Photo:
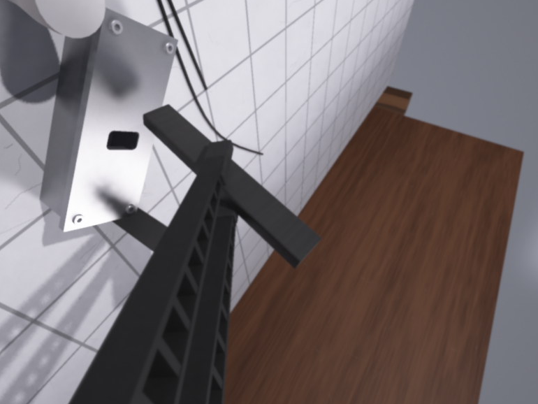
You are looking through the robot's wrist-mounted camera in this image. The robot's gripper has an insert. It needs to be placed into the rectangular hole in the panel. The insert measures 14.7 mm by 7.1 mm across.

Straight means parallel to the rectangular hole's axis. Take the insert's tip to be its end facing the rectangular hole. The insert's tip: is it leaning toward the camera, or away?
toward
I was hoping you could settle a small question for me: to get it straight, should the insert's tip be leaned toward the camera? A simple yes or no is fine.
No
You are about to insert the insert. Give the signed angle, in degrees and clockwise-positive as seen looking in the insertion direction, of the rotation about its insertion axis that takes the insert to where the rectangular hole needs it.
+31°
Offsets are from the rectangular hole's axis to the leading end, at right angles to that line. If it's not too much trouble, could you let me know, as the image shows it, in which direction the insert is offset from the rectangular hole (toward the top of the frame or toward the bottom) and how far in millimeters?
Toward the top of the frame, 18.4 mm
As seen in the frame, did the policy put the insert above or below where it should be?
Above
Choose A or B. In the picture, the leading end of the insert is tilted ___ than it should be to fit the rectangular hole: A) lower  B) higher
B
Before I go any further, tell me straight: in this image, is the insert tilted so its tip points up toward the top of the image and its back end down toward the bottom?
Yes
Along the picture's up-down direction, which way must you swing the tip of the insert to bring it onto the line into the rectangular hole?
Downward
